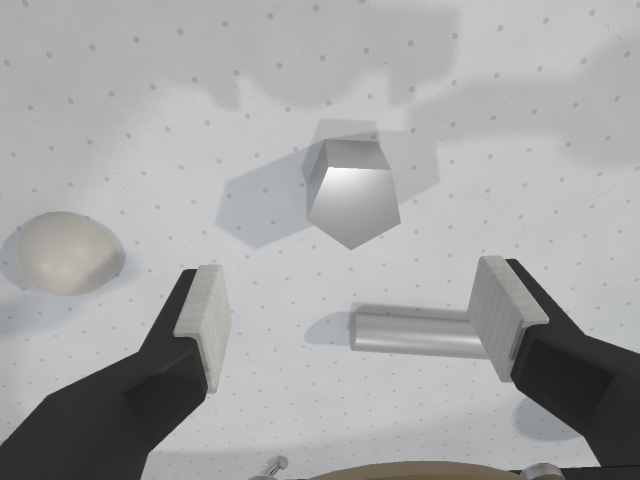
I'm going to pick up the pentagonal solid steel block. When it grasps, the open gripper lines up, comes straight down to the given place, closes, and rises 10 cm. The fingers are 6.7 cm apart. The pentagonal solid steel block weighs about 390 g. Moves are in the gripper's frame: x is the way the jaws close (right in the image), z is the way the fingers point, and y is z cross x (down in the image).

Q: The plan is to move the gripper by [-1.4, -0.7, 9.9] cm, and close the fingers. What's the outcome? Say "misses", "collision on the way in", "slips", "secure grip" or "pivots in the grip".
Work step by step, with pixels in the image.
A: Open fingertips: [229, 150] and [370, 146]
Their height above the table: 1.6 cm
Way in: a finger hits the pentagonal solid steel block at [379, 169].
Answer: collision on the way in
